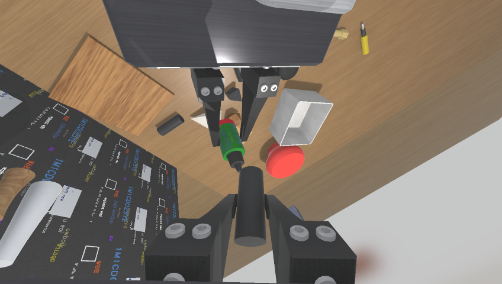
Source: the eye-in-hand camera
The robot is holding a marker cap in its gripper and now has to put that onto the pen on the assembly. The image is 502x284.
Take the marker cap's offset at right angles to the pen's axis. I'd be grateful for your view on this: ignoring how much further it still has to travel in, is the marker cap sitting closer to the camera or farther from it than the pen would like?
closer
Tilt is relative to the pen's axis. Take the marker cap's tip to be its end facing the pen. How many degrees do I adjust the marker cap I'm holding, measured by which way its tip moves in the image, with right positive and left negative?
-18°
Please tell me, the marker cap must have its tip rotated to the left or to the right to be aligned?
To the left.
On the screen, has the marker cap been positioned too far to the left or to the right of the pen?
It has been positioned too far to the right.
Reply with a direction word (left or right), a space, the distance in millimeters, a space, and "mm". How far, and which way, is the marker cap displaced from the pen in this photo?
right 8.7 mm
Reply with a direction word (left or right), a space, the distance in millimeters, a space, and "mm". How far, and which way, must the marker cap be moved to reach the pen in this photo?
left 8.7 mm
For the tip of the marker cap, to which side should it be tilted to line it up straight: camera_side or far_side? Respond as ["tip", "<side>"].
["tip", "camera_side"]
